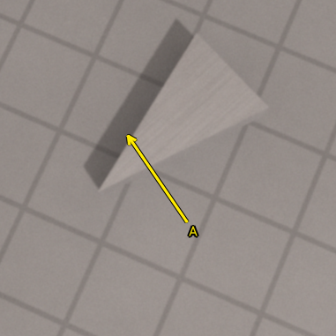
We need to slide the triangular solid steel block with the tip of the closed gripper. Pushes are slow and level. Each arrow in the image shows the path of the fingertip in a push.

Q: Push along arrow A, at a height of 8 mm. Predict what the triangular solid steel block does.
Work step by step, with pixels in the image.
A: The push goes from (186, 221) to (128, 136).
In the image, it goes mostly up.
The center of mass is at (187, 114).
The push's line passes left of the center of mass.
Pushing up, left of the center of mass, turns it clockwise.
Answer: It slides, and turns clockwise by about 35° (seen from above).
